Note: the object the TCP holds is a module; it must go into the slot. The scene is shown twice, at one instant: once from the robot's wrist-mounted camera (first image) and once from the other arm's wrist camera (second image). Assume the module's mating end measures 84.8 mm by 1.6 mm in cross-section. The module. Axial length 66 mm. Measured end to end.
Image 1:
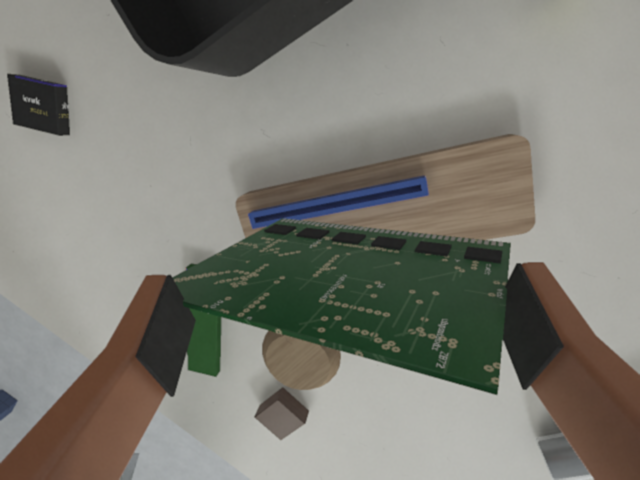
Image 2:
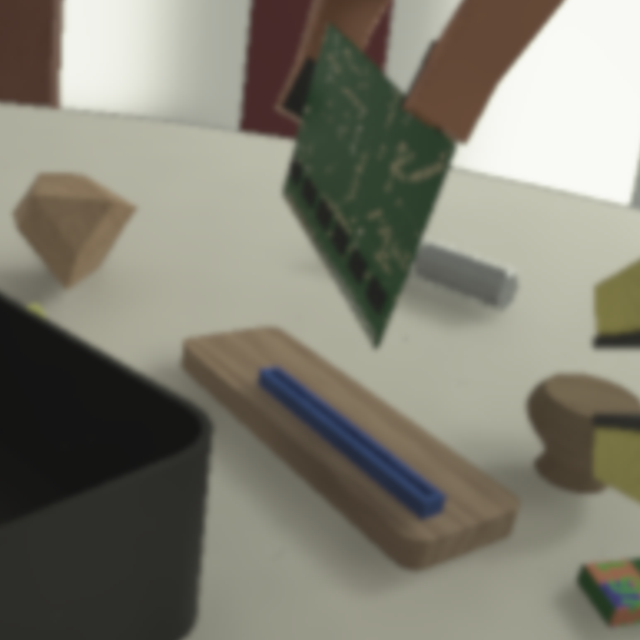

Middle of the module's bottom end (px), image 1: [380, 230]
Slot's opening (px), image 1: [332, 205]
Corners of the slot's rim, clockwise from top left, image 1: [254, 217], [419, 184], [420, 191], [256, 223]
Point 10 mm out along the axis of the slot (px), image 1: [329, 210]
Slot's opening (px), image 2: [343, 426]
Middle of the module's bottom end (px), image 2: [324, 263]
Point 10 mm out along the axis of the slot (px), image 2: [347, 398]
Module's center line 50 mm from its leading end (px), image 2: [369, 125]
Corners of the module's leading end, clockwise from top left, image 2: [282, 197], [286, 197], [375, 345], [371, 345]
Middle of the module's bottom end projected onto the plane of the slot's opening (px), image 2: [307, 391]
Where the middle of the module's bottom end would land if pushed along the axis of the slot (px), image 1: [383, 201]
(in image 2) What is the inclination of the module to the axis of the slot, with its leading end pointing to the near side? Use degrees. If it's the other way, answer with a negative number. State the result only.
-14
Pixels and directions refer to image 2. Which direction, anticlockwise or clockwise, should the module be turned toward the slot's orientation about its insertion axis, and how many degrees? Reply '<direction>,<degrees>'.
anticlockwise,11
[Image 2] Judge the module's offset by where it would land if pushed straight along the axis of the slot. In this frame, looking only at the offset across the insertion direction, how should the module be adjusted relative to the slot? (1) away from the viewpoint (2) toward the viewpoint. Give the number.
2
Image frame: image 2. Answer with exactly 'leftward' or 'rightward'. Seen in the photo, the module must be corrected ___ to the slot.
rightward
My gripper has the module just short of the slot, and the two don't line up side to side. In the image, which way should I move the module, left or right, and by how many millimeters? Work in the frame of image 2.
Right, 13.5 mm
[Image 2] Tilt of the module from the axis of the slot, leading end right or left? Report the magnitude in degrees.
Left, 10°
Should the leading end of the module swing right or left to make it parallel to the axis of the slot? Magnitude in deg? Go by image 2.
Right, 10°
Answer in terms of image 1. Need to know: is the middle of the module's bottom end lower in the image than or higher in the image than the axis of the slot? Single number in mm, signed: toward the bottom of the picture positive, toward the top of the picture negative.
-3.2
